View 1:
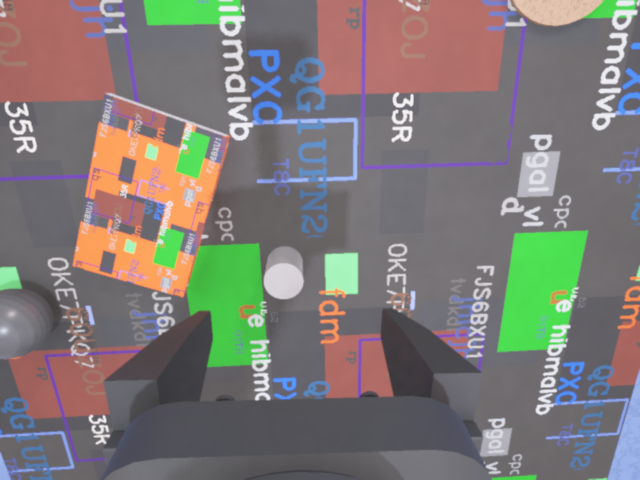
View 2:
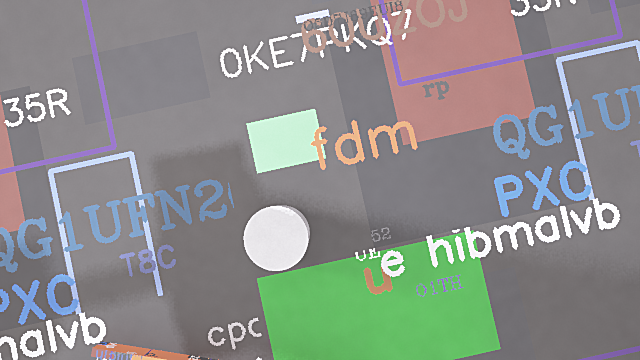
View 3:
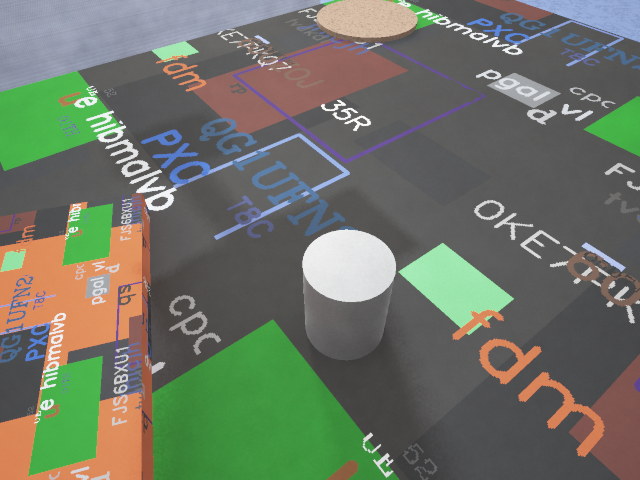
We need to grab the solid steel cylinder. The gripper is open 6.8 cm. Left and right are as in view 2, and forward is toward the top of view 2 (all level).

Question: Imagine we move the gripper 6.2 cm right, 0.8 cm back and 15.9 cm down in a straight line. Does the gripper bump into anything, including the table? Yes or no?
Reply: No
